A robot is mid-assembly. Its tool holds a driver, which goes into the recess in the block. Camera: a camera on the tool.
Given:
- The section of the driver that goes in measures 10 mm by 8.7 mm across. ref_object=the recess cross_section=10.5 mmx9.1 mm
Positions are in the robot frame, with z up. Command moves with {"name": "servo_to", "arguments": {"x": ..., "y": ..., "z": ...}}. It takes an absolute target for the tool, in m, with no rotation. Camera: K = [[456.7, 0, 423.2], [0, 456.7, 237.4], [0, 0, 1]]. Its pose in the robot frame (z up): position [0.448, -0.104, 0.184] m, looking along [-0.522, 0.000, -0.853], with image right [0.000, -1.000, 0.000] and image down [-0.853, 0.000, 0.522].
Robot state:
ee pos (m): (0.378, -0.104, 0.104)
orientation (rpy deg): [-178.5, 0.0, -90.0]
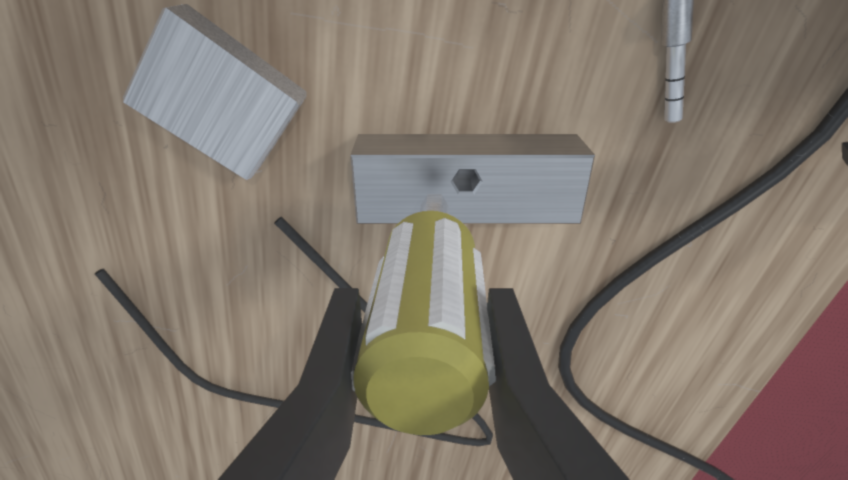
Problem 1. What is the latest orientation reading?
[-178.5, 0.0, -90.0]
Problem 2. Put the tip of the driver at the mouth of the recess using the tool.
{"name": "servo_to", "arguments": {"x": 0.381, "y": -0.116, "z": 0.092}}
